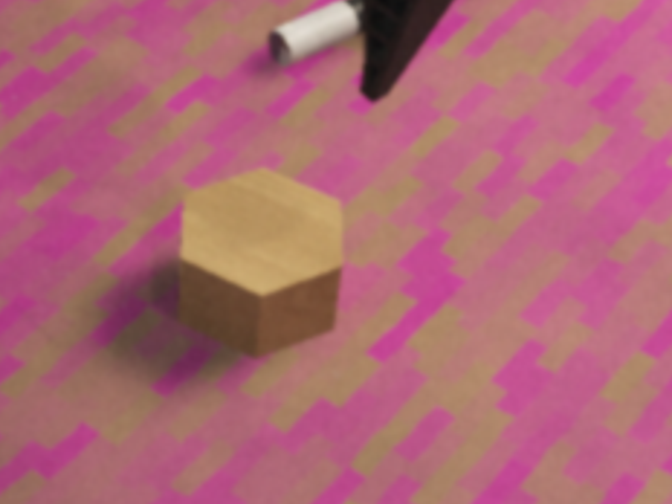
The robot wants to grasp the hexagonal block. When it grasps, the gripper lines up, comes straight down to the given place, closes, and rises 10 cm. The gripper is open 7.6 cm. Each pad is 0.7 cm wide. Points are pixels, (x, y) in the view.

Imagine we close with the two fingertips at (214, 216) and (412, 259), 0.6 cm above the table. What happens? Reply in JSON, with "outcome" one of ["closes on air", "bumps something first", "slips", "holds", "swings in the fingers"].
{"outcome": "slips"}
